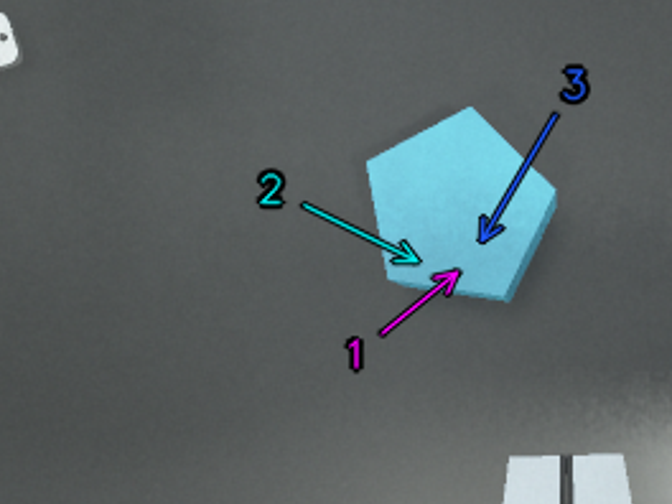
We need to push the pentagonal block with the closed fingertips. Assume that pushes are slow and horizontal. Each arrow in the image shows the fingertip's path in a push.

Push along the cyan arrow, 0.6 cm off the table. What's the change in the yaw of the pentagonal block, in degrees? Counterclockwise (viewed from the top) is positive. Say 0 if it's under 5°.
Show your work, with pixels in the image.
The push goes from (304, 205) to (416, 261).
In the image, it goes mostly right.
The center of mass is at (462, 214). Projected to the push's height, it's at (465, 218).
The push's line passes below the center of mass.
Pushing right, below the center of mass, turns it counterclockwise.
Answer: 21
